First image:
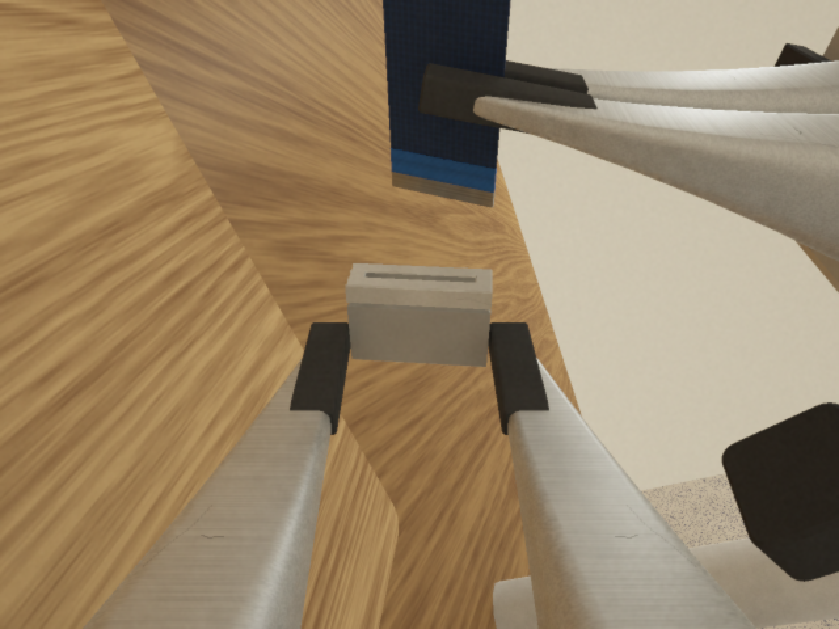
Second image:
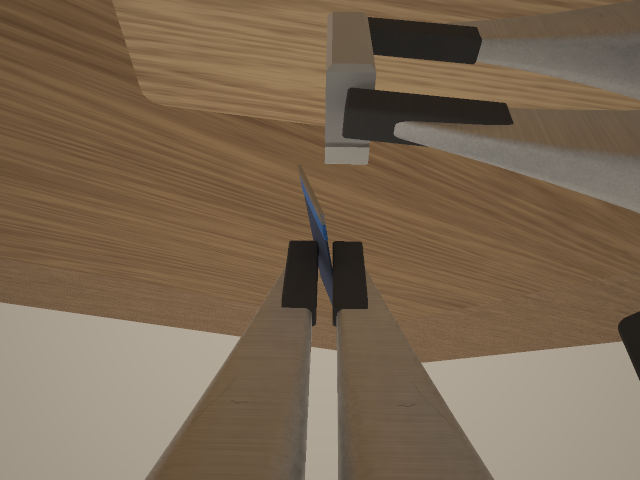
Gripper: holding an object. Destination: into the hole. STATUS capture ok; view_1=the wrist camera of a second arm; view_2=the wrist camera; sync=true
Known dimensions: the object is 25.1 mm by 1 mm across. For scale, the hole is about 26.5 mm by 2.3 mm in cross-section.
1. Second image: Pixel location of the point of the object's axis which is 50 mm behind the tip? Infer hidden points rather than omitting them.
(330, 298)
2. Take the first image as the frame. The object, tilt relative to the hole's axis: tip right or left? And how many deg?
0°
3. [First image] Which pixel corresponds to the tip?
(441, 195)
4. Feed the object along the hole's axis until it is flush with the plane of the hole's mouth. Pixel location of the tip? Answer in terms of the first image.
(440, 257)
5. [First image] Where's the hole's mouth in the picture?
(420, 276)
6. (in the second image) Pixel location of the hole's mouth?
(344, 128)
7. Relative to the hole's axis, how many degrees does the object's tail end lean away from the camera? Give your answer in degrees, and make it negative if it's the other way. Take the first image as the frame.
-8
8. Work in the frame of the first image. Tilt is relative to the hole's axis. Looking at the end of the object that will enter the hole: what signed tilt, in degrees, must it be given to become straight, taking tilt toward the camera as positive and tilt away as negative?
8°
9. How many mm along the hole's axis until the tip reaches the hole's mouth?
16.7 mm
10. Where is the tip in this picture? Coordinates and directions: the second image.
(309, 187)
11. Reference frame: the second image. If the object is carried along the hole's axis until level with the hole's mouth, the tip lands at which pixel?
(308, 136)
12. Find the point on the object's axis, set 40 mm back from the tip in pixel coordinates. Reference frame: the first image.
(444, 14)
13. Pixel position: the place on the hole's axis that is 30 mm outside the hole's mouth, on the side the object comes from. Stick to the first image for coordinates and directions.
(419, 155)
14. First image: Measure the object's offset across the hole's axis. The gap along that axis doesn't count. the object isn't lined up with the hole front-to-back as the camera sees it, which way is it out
back, away from the camera
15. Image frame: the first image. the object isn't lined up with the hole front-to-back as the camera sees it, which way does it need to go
forward, toward the camera
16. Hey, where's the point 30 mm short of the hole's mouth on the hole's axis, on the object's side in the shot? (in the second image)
(340, 213)
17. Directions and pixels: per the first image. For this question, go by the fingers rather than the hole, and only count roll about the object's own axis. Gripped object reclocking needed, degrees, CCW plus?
+17°
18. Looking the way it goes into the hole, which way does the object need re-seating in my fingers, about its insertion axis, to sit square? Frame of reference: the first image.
Counterclockwise
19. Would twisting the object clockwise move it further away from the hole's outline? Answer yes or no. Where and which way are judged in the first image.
Yes
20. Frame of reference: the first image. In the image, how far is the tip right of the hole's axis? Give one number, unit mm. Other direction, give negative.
5.0
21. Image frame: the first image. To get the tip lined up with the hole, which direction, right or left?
left
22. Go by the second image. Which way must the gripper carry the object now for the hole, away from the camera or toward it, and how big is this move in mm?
Away from the camera, 4.3 mm.
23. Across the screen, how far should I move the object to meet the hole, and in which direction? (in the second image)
9.5 mm to the right
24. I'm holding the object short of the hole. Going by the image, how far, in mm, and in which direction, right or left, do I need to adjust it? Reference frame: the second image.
9.5 mm, right
